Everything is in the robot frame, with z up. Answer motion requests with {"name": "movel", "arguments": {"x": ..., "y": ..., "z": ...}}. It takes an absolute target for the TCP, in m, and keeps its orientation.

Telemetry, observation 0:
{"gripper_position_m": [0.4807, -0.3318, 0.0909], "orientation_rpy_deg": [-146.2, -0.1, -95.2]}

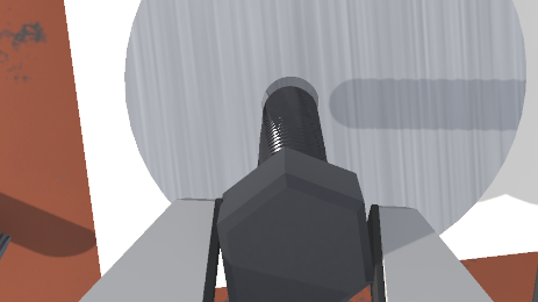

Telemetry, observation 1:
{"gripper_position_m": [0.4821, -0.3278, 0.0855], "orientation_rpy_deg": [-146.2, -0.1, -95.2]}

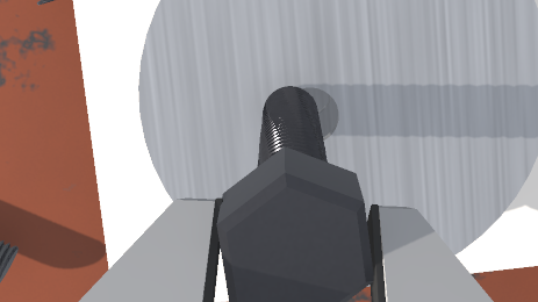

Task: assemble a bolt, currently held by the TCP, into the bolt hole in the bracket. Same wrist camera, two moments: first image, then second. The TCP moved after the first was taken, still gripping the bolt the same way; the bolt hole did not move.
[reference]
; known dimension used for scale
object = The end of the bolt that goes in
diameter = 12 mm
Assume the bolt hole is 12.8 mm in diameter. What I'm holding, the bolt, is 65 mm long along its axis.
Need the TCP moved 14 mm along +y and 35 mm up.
{"name": "movel", "arguments": {"x": 0.4821, "y": -0.3138, "z": 0.1205}}
